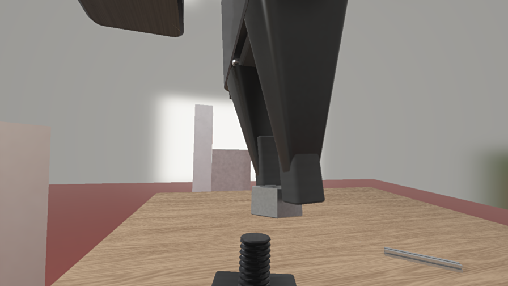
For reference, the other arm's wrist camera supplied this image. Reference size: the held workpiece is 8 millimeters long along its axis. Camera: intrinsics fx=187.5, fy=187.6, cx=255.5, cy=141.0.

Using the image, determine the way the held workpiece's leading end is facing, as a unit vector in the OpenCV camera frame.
[-0.02, 0.98, -0.18]

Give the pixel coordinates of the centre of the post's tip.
(255, 236)

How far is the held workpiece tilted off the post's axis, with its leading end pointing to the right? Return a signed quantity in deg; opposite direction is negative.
0.7

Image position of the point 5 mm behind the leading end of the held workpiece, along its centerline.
(275, 197)

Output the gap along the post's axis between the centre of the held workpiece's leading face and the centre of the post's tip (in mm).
7 mm

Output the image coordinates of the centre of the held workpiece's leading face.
(275, 212)

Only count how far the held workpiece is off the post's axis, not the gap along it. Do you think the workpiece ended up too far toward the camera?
No

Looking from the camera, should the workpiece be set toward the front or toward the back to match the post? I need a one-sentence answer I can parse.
It should be set toward the front.

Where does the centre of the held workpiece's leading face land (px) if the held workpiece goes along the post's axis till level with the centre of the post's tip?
(275, 235)

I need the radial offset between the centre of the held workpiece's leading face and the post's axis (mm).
7 mm
